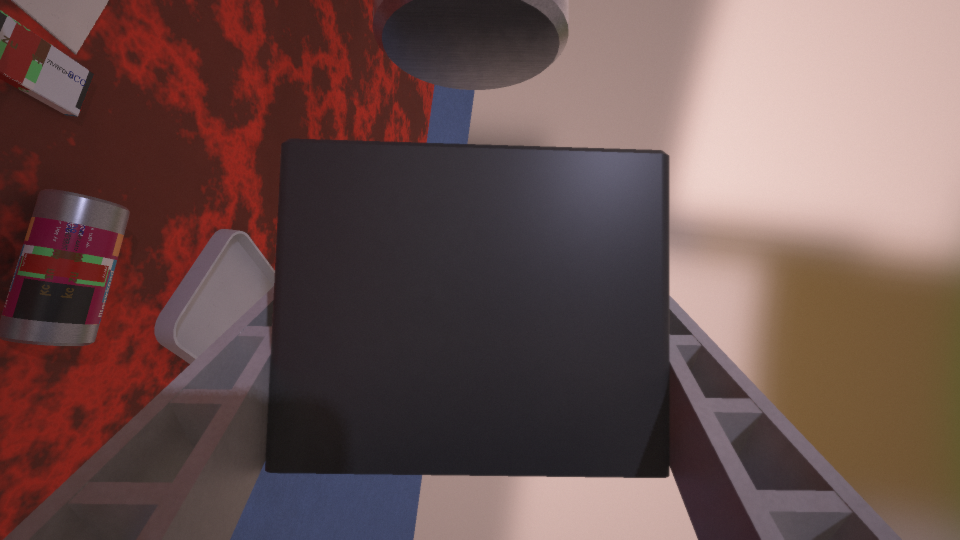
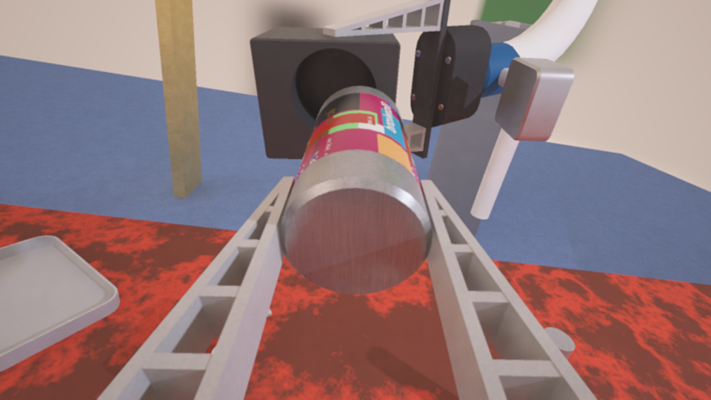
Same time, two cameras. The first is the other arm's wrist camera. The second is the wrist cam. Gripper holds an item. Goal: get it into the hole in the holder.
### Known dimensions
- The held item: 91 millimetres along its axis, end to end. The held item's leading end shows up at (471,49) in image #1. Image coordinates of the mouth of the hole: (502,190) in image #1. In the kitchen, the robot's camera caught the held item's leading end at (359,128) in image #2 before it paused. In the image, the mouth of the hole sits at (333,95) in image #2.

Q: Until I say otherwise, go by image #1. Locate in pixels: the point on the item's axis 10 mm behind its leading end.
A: (471,8)
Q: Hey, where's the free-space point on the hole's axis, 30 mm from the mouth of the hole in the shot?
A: (504,78)
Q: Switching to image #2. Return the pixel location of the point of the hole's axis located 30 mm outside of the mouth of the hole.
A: (329,111)
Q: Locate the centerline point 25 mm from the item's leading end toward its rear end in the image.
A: (358,149)
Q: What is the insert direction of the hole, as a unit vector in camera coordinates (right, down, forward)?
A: [0.01, -0.54, 0.84]
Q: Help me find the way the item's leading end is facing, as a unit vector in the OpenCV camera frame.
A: [0.01, -0.55, 0.83]
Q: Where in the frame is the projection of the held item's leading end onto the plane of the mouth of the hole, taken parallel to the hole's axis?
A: (359,110)
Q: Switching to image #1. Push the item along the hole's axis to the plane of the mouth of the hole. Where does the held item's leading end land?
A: (468,173)
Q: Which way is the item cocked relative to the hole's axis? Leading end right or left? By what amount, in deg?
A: 1° right
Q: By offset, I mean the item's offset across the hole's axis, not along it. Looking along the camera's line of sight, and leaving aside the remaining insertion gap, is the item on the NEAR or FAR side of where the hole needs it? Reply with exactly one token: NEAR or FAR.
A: NEAR
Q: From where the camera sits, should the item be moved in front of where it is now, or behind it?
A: behind
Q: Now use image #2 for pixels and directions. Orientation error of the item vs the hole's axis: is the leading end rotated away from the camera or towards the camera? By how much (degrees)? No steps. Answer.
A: 1° towards
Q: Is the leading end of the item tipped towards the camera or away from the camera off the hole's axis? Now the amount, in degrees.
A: 1° towards
